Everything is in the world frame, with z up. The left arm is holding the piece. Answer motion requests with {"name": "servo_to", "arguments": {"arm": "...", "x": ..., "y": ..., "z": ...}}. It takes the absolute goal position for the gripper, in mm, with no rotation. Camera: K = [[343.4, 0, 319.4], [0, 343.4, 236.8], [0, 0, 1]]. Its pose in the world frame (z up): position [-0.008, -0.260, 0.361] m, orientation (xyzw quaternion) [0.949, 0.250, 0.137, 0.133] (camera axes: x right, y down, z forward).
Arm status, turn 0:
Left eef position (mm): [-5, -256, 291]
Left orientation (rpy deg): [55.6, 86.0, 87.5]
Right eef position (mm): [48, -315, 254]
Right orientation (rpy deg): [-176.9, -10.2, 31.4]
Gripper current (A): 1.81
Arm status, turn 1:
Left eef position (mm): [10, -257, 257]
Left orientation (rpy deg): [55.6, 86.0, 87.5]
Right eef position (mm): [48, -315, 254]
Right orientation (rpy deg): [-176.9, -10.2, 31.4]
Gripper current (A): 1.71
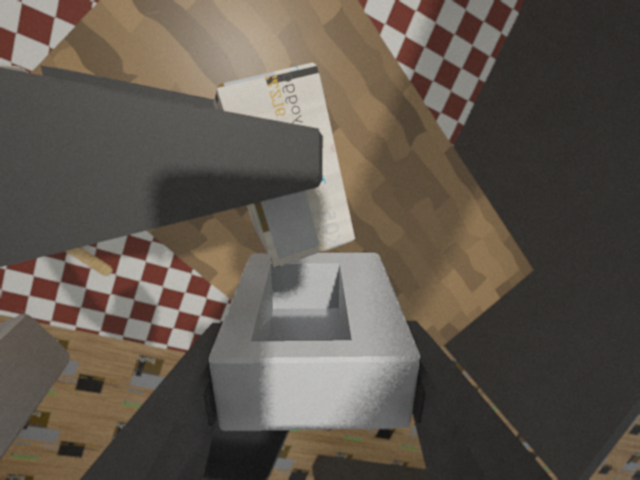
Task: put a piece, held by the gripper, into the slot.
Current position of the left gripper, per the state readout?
[10, -257, 257]
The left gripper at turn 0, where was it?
[-5, -256, 291]
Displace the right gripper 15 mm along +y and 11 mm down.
{"name": "servo_to", "arguments": {"arm": "right", "x": 48, "y": -300, "z": 243}}
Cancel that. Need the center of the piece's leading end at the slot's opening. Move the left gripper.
{"name": "servo_to", "arguments": {"arm": "left", "x": 25, "y": -277, "z": 254}}
